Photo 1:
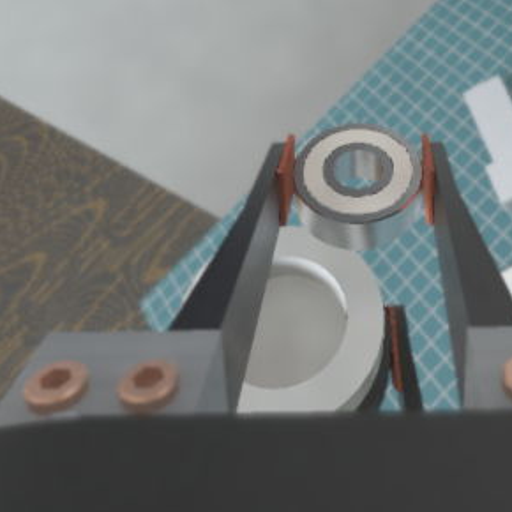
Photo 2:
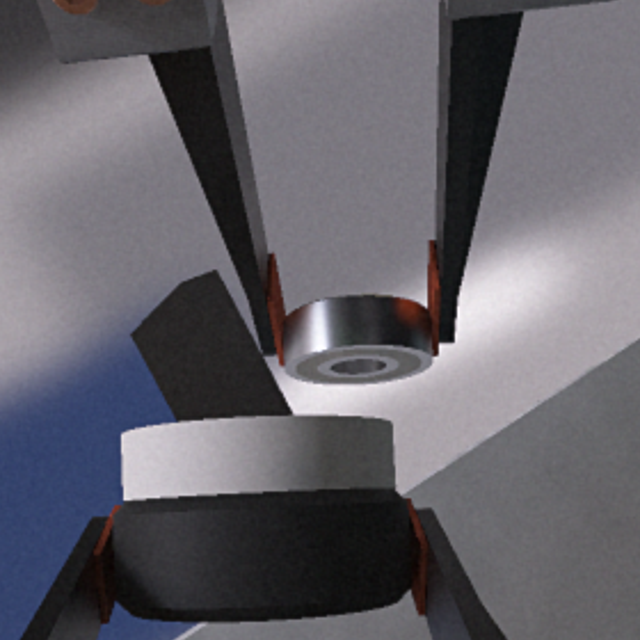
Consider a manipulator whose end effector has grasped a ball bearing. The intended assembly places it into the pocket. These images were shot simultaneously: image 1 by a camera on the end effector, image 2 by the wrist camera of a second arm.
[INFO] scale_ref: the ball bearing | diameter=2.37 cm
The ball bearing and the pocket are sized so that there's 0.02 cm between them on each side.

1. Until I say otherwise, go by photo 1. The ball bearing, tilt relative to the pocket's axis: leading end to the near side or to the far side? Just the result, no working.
near side

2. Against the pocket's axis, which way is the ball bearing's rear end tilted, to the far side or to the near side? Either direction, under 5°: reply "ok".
far side

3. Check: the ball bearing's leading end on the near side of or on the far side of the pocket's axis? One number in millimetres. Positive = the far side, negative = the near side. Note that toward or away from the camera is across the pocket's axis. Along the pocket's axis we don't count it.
16.0

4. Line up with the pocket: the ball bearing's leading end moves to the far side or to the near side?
near side

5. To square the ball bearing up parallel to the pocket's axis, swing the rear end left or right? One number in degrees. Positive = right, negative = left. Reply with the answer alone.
-1

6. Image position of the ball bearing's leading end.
(358, 196)

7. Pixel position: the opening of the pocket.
(280, 318)

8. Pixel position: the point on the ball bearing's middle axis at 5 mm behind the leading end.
(358, 179)

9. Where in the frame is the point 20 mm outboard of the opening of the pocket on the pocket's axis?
(267, 267)

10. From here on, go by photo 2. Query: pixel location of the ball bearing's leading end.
(358, 366)

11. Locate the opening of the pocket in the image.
(257, 431)

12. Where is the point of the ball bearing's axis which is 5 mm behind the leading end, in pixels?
(356, 336)

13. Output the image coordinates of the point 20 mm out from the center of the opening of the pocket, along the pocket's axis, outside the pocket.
(250, 290)

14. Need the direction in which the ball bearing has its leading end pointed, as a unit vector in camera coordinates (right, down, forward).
[0.03, 0.98, -0.17]

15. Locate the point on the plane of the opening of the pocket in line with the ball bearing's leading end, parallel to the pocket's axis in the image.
(362, 436)

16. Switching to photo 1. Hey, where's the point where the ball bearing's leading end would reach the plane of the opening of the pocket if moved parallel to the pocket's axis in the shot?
(359, 226)
